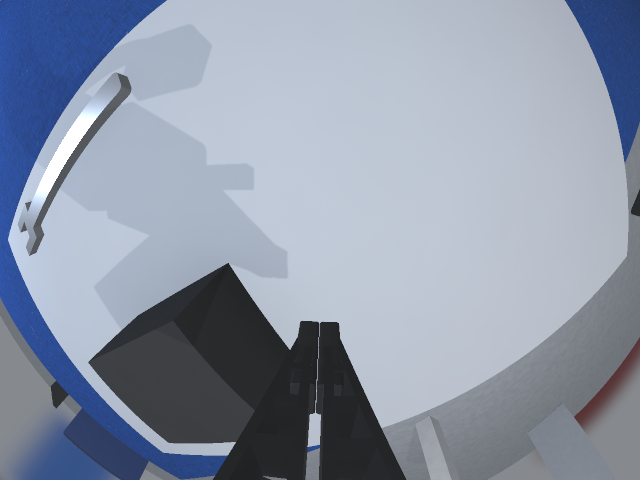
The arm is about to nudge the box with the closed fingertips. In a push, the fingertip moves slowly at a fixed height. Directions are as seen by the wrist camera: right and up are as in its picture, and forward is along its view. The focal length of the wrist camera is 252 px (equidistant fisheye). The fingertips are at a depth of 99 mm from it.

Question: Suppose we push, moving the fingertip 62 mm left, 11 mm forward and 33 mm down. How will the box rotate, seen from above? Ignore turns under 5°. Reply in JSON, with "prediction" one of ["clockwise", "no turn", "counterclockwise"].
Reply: {"prediction": "no turn"}

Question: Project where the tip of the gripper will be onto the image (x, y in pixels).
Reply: (202, 377)

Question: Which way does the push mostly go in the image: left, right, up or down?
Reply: left

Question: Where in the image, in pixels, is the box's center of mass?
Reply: (189, 367)

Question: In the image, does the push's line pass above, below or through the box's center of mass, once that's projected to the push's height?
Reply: Through it

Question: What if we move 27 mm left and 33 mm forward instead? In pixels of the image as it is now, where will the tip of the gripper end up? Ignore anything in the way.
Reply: (269, 313)

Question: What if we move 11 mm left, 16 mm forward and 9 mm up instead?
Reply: (295, 306)
